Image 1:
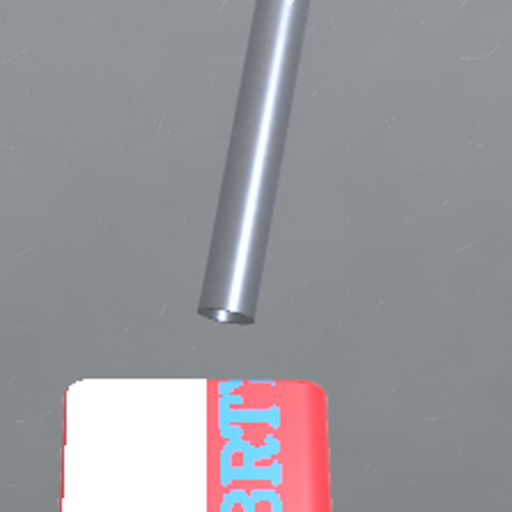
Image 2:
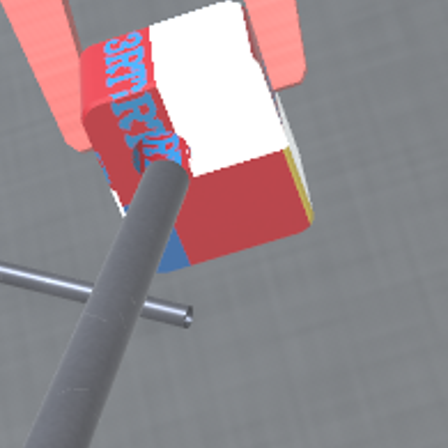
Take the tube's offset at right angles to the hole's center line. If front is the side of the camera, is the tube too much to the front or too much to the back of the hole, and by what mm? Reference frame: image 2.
Too much to the front, 4 mm.
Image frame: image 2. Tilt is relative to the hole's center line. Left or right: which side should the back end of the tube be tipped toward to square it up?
Right
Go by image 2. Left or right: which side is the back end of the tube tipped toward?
Left
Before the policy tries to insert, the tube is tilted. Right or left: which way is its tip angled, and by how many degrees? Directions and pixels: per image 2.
Right, 13 degrees
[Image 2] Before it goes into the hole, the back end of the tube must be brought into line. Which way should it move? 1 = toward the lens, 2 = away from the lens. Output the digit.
2
